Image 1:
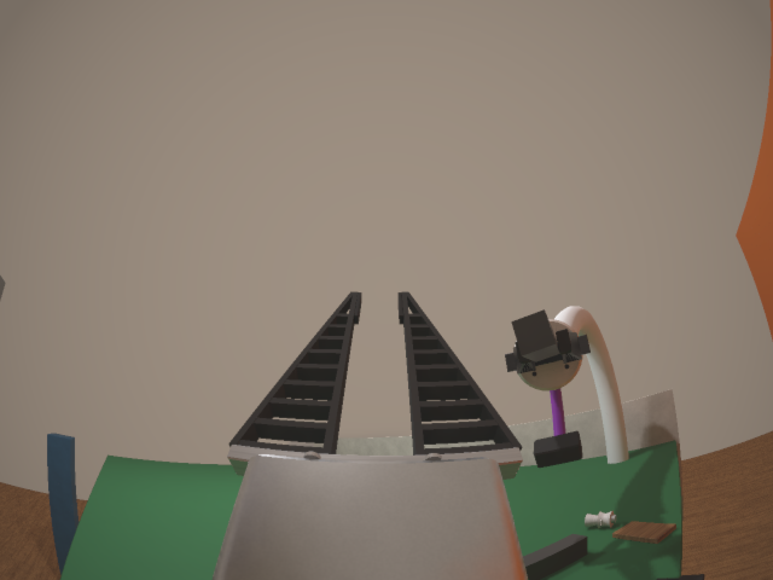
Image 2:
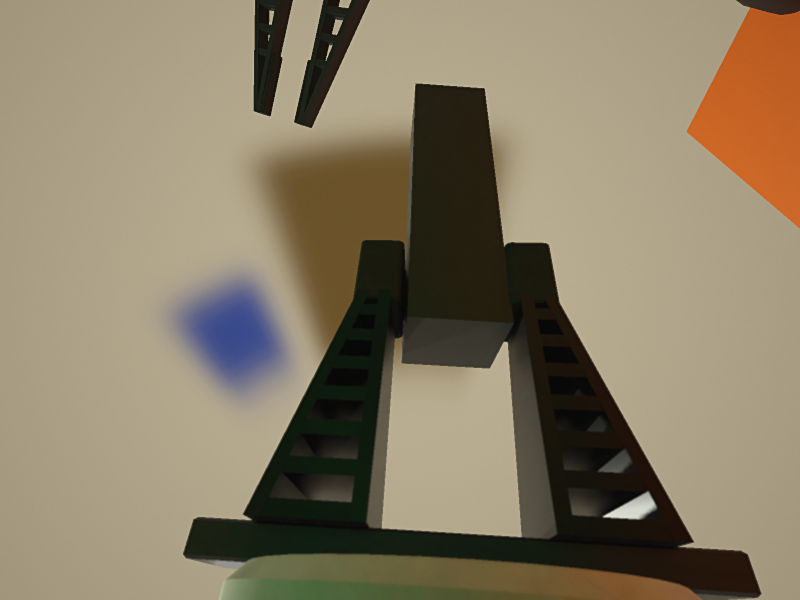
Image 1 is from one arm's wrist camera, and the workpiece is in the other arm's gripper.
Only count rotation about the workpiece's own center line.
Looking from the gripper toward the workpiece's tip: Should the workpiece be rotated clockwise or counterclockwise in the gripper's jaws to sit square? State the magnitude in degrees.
counterclockwise, 5.6°
